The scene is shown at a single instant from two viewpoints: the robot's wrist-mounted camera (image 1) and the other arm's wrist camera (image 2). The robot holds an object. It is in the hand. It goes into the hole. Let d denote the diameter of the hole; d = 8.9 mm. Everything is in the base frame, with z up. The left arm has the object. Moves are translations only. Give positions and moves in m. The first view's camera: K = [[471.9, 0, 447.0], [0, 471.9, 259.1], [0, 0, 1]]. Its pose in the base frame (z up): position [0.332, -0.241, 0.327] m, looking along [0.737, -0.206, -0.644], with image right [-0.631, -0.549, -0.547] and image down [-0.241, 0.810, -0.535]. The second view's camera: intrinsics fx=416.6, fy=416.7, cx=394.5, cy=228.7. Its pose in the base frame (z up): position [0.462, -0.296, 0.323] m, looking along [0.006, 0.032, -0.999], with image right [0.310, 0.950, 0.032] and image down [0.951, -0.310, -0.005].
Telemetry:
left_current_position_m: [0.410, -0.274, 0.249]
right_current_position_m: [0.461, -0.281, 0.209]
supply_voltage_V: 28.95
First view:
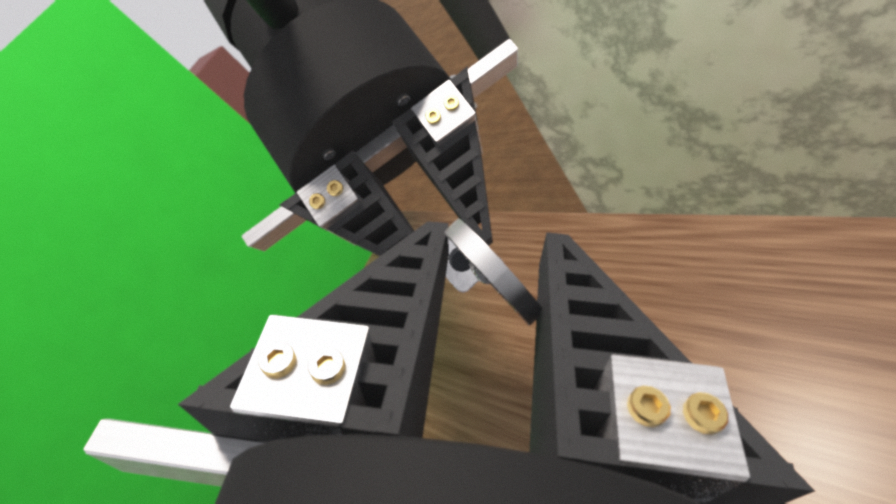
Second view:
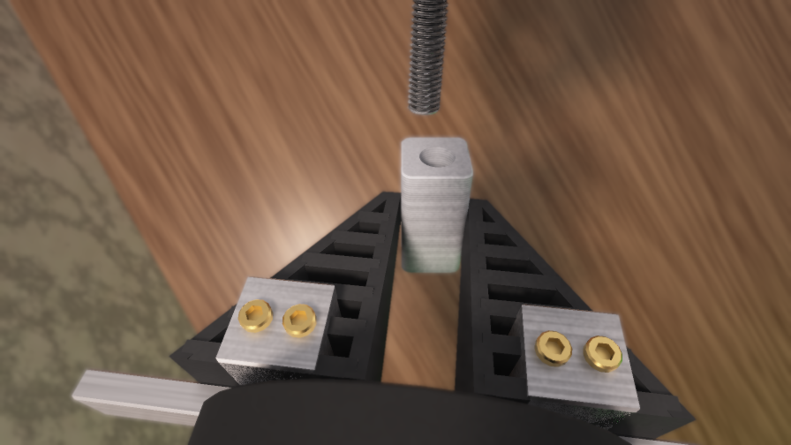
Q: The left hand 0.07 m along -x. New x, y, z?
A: [0.340, -0.274, 0.249]
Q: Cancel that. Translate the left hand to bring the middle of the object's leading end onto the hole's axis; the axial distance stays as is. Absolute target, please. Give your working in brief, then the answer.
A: Now at [0.410, -0.274, 0.249]
Move by [0.005, 0.002, 0.005]
x: 0.410 + 0.005 = 0.415
y: -0.274 + 0.002 = -0.272
z: 0.249 + 0.005 = 0.254
Answer: [0.415, -0.272, 0.254]
